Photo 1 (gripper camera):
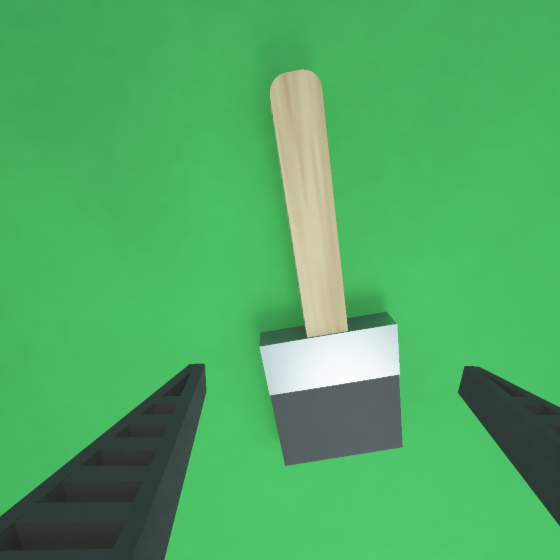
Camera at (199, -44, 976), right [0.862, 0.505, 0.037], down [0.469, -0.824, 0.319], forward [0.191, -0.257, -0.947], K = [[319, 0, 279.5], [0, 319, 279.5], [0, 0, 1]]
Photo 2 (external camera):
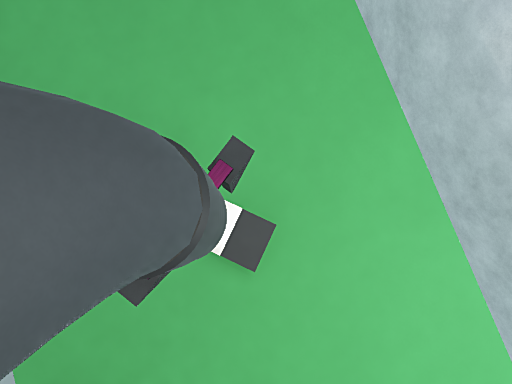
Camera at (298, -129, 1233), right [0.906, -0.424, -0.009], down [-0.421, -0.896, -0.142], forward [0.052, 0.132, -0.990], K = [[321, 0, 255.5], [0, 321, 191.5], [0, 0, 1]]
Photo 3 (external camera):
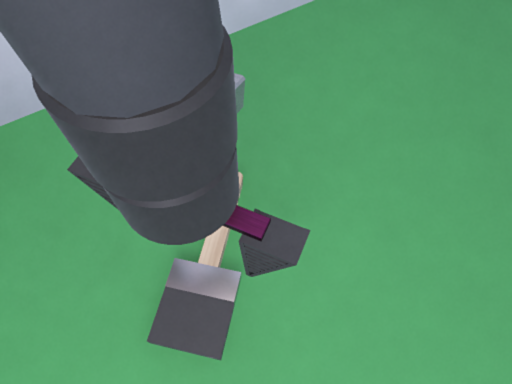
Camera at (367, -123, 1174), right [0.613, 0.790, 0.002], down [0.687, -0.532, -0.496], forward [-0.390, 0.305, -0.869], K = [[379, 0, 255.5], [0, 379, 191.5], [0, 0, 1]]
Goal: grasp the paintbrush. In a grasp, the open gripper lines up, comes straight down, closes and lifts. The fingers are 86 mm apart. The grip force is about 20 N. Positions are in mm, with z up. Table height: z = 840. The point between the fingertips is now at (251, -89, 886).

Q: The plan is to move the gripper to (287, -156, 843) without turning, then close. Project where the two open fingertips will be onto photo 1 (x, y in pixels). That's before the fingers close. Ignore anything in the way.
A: (225, 450) and (384, 449)

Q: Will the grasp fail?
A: Yes

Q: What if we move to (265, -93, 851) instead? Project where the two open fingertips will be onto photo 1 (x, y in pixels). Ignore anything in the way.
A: (245, 349) and (433, 351)

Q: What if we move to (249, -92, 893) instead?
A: (192, 396) and (463, 397)
